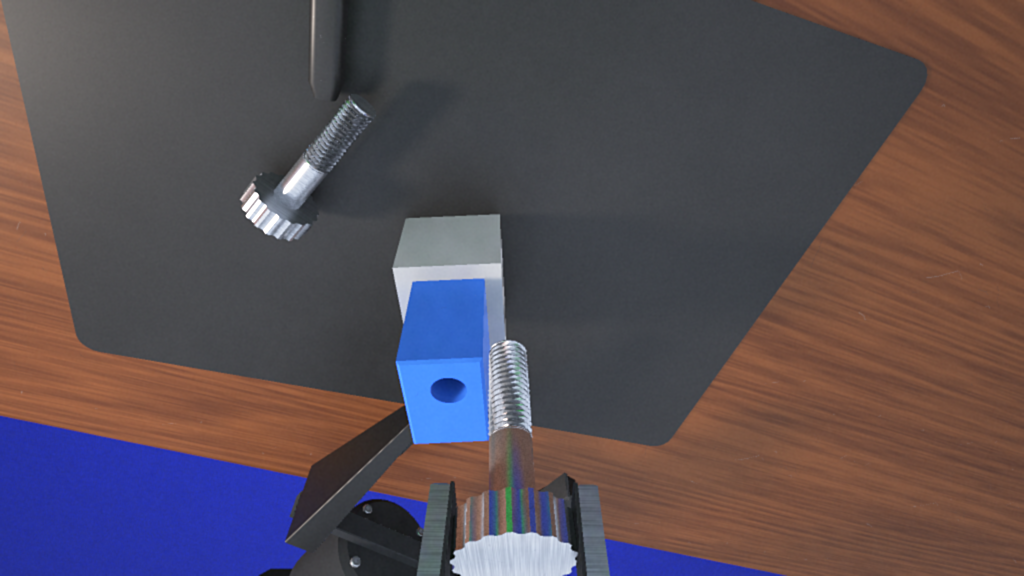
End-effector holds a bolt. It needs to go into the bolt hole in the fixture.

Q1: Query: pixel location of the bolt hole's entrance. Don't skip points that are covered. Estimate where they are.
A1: (448, 390)

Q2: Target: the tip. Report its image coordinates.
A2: (507, 351)

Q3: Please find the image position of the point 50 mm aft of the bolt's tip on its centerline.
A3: (512, 504)

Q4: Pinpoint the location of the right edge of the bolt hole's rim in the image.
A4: (467, 391)

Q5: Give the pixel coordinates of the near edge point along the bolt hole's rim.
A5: (448, 377)

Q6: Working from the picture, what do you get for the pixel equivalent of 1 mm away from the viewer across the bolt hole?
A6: 2.0

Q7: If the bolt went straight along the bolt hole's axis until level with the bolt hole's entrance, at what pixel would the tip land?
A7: (507, 339)

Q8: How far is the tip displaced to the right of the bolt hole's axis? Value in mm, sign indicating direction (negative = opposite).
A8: 19.0

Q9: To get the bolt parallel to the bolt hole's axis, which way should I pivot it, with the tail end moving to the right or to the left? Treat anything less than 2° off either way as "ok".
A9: ok

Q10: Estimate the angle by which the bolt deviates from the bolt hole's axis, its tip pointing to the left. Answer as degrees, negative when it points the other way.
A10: 0

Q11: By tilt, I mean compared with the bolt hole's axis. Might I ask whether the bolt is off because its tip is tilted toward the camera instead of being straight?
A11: Yes

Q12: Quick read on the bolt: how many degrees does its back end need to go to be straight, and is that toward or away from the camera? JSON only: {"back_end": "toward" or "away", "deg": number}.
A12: {"back_end": "toward", "deg": 4}

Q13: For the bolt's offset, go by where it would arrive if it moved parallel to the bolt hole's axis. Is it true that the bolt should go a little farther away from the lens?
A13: Yes

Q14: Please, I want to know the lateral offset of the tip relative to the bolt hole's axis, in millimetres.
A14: 31.1 mm
